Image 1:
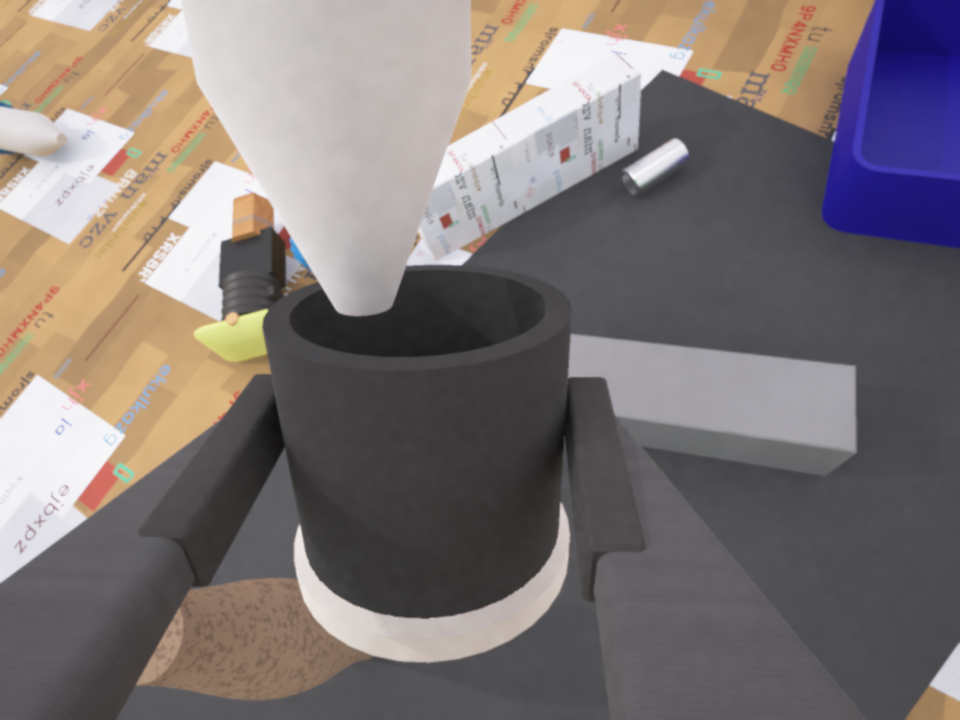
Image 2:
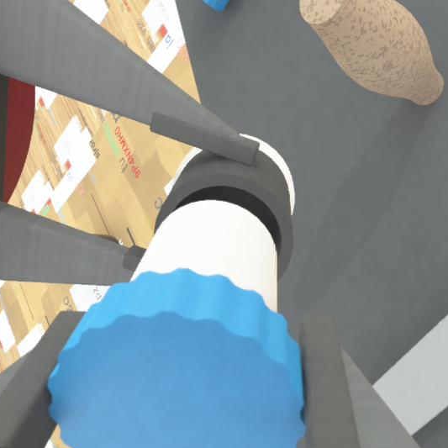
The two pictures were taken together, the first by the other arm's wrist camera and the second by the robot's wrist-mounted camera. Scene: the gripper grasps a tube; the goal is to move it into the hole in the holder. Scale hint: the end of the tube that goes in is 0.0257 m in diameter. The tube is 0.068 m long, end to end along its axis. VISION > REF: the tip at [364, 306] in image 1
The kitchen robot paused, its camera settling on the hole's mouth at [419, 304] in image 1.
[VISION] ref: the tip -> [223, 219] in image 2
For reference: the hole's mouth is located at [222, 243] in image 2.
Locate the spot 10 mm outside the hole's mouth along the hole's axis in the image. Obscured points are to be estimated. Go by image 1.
[414, 218]
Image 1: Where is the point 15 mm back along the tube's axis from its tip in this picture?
[349, 169]
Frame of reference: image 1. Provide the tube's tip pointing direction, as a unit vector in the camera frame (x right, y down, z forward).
[0.02, 0.90, 0.43]
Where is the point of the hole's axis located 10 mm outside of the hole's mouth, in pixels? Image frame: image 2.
[218, 260]
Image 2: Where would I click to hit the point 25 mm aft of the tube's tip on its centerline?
[212, 265]
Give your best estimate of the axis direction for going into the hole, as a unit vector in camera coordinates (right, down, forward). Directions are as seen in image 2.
[0.09, -0.53, 0.85]
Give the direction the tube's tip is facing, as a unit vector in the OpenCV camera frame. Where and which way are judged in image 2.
[0.09, -0.53, 0.85]
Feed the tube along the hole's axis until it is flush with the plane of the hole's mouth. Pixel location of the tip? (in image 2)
[223, 219]
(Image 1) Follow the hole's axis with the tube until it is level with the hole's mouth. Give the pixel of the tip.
[364, 309]
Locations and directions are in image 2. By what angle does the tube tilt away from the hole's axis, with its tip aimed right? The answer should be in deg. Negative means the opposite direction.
0
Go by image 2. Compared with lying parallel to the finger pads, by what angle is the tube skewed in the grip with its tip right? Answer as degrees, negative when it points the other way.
0
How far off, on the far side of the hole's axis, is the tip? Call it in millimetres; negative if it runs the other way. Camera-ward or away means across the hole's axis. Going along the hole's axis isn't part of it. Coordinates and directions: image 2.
-6
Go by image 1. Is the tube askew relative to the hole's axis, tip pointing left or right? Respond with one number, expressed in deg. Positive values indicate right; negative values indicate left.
0
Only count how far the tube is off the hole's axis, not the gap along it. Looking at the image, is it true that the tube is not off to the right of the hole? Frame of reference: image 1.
Yes
